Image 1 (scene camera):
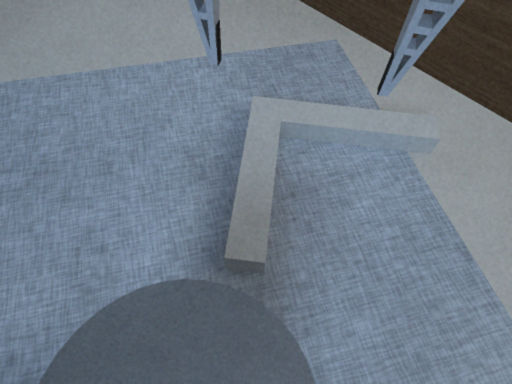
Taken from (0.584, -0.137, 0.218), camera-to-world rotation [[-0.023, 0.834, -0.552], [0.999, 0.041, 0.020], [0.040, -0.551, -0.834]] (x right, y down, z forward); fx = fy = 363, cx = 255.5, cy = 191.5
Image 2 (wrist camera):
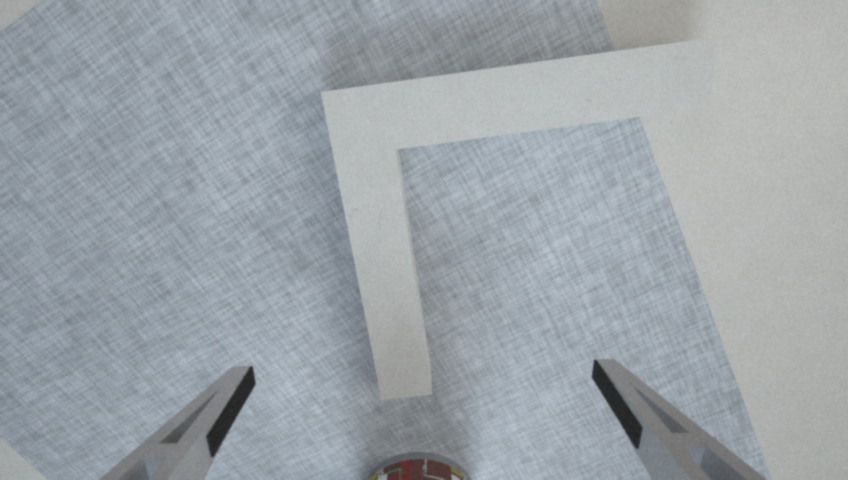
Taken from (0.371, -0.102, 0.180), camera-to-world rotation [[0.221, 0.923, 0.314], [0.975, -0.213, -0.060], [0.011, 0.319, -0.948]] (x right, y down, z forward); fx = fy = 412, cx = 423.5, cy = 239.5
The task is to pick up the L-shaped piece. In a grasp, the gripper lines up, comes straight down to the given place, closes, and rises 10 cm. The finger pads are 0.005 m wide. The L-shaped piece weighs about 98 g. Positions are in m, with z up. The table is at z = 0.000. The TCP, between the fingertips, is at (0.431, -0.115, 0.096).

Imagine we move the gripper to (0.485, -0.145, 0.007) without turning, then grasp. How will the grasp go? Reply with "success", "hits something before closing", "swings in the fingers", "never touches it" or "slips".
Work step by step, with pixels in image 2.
Open fingertips: (302, 362) and (469, 359)
Their height above the table: 0.007 m
Way in: clear.
The fingers overlap it by 0.010 m from their tips.
Width at the pads: 0.024 m
Once gripped, the pads press on it head-on.
Weight: about 98 g
Center of mass: (453, 185), 0.090 m horizontally from the middle of where it's gripped
The pads can hold that.
Answer: success

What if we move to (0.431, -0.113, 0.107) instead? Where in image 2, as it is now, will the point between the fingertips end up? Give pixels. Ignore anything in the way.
(431, 401)

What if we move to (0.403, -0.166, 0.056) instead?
(247, 251)

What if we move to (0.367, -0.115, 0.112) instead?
(333, 96)
